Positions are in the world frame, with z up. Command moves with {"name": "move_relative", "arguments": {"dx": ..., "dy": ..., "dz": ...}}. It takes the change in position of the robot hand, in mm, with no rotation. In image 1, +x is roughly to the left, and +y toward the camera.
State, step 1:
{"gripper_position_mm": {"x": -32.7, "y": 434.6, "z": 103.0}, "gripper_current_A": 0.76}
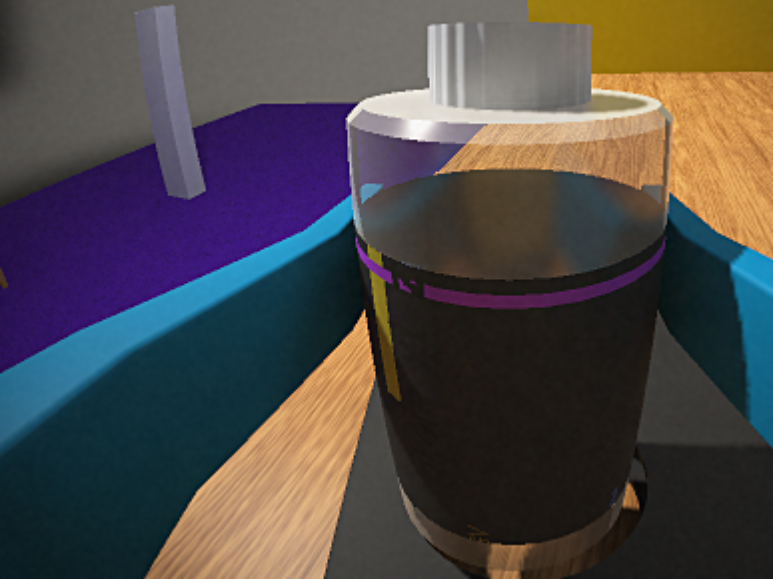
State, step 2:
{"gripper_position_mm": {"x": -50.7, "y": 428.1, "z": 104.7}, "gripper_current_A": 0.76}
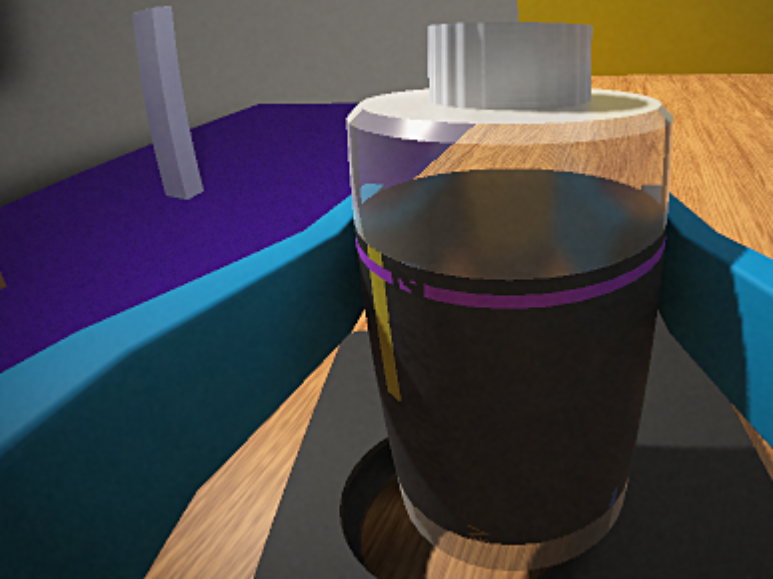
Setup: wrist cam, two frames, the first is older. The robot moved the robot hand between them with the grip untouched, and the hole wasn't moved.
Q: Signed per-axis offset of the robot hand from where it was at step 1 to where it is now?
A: {"x": -18.0, "y": -6.5, "z": 1.7}
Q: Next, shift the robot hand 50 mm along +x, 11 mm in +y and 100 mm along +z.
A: {"name": "move_relative", "arguments": {"dx": 50.0, "dy": 11.0, "dz": 100.0}}
